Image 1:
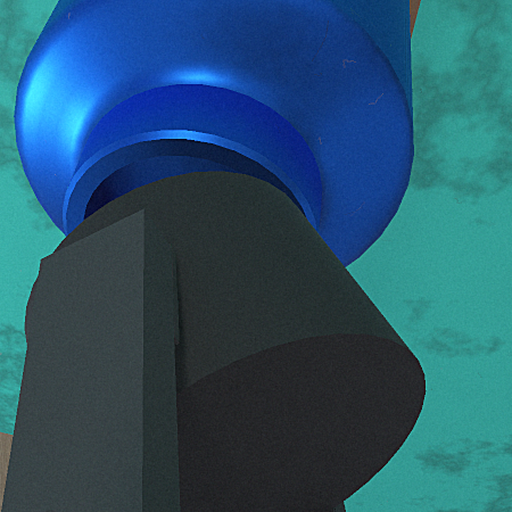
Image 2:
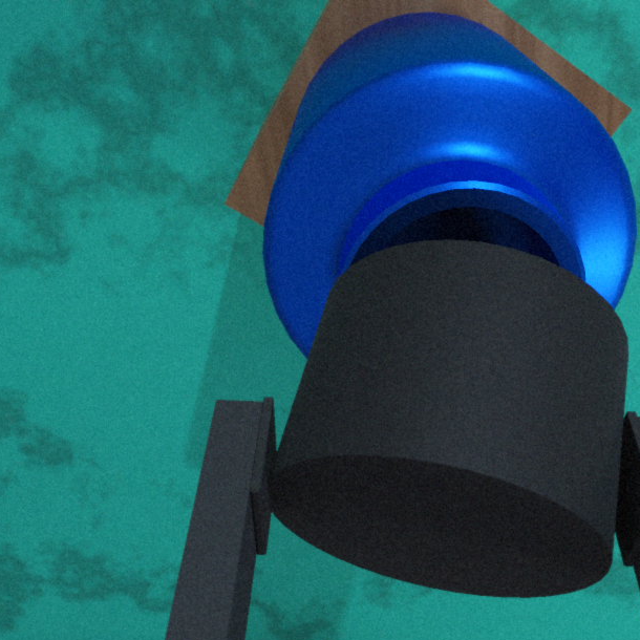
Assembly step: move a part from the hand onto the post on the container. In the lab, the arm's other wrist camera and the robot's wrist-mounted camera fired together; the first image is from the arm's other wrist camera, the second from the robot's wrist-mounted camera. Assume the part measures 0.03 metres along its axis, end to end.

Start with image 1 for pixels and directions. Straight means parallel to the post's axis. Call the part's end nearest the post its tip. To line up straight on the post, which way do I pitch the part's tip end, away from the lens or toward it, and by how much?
Toward the lens, 8.1°
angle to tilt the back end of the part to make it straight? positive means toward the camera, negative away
-8.1°
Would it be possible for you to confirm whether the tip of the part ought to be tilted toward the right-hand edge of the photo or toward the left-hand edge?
It ought to be tilted toward the right-hand edge.
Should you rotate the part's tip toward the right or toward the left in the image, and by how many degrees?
Toward the right, 30.0°
